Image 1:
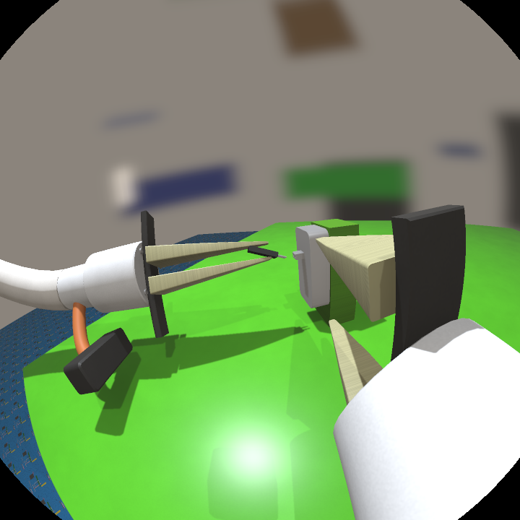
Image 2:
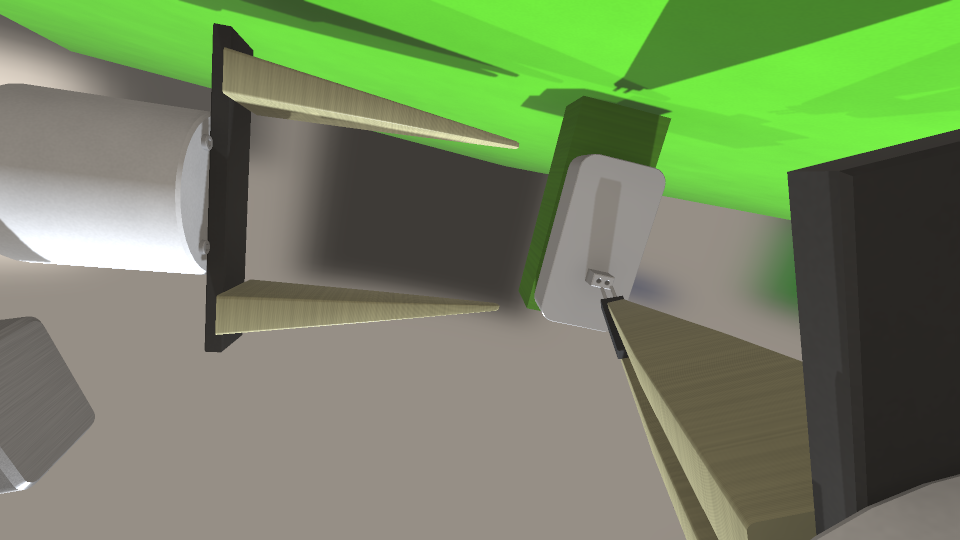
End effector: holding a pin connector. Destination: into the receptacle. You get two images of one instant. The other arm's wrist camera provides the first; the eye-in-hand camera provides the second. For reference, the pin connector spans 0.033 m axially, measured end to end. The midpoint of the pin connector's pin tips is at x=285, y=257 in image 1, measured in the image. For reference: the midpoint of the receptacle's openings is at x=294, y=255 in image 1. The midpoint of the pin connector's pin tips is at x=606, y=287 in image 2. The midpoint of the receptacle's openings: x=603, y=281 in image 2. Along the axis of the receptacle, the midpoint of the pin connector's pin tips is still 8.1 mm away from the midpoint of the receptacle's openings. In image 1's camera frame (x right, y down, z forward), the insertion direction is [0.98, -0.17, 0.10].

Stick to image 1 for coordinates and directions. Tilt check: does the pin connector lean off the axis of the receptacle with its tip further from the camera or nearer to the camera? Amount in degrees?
further, 6°

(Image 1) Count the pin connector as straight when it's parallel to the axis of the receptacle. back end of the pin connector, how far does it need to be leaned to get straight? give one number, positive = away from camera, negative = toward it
+6°

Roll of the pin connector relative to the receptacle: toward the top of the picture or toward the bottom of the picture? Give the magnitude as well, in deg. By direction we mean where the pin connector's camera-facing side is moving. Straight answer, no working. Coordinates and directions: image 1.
up, 27°

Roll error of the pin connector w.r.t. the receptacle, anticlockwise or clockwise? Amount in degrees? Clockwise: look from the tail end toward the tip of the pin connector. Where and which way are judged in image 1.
anticlockwise, 27°

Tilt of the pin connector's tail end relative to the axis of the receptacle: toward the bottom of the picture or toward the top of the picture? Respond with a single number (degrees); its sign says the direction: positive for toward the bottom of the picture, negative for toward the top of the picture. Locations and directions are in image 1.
-22

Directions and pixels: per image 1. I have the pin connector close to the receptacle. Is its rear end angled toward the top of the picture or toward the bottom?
Top

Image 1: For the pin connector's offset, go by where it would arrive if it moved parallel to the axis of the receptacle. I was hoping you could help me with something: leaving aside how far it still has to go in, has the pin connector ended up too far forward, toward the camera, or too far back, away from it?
forward
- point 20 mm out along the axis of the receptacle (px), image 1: x=272, y=259
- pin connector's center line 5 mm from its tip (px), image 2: x=609, y=296
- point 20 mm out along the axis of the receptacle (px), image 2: x=622, y=297
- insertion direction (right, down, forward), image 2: [-0.05, -0.24, 0.97]
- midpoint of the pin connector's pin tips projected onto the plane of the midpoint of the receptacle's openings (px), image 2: x=599, y=281
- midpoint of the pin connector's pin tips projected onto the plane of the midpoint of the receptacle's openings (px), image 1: x=294, y=256
